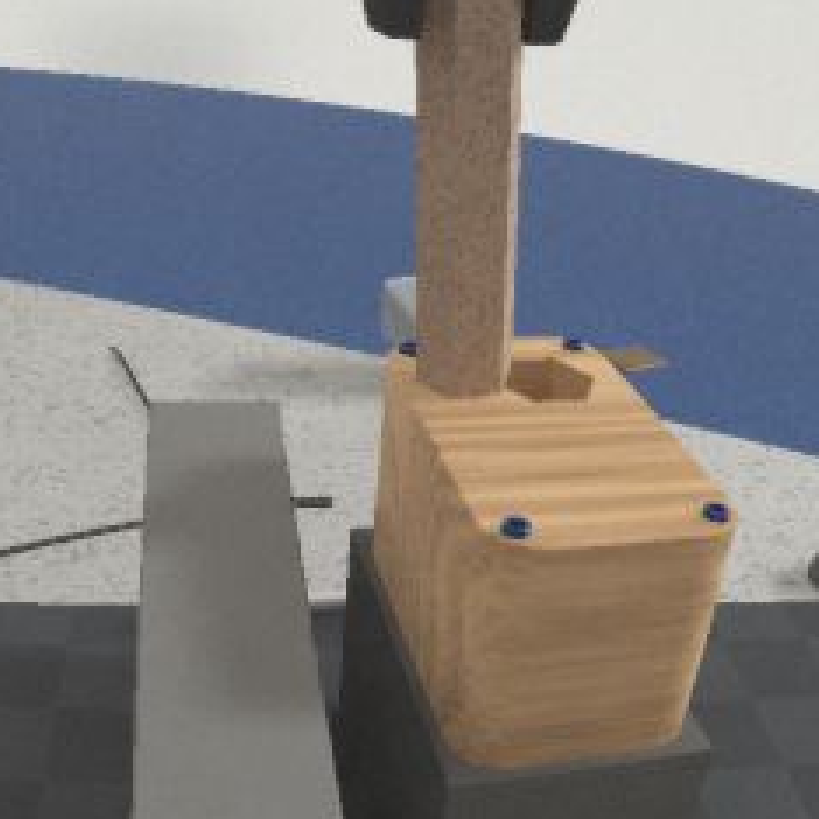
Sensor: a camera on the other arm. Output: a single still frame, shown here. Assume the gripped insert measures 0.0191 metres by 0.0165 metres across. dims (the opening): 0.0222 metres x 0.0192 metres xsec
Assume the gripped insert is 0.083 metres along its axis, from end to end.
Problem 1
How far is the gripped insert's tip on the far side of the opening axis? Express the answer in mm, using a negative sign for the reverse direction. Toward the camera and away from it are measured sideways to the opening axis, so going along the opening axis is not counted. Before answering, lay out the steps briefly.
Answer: Tip at [464, 377], opening at [543, 378]
Gap along the axis ≈ 1.0 mm
Pushed straight in, it lands at [463, 381]
Its miss has a component of 13.3 px toward the camera
Scale that way ≈ 2.16 px/mm
Offset = 13.3 / 2.16 = 6.2 mm
Final answer: -6.2
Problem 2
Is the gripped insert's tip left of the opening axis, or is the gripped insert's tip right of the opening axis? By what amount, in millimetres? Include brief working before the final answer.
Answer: Tip at [464, 377], opening at [543, 378]
Gap along the axis ≈ 1.0 mm
Pushed straight in, it lands at [463, 381]
Its miss has a component of 79.4 px left
Scale that way ≈ 5.11 px/mm
Offset = 79.4 / 5.11 = 15.5 mm
Final answer: Left, 15.5 mm
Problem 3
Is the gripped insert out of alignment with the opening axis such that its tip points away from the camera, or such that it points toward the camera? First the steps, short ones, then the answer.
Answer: If it were straight, the gripped insert would be seen about 65° from end-on
It's seen about 60° from end-on
Its tail end leans 65 - 60 = 5° toward the camera, so its tip points away from the camera
Final answer: Away
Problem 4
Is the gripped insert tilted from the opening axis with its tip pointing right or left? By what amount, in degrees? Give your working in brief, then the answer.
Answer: Tip at [464, 377]
50 mm back along its center line: [468, 129]
If it were straight, that would be at [490, 124]
The difference has a component of 20.0 px left
At about 5.69 px/mm, that's 20.0 / 5.69 = 3.5 mm
Its tail end leans asin(3.5 / 50) = 4° that way, so its tip points right
Final answer: Right, 4 degrees
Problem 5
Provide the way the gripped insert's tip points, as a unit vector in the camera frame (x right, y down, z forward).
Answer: [0.02, 0.82, 0.57]
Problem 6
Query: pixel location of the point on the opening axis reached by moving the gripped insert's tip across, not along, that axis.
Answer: [544, 374]
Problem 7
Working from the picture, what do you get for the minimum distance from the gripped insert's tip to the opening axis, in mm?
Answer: 16.7 mm
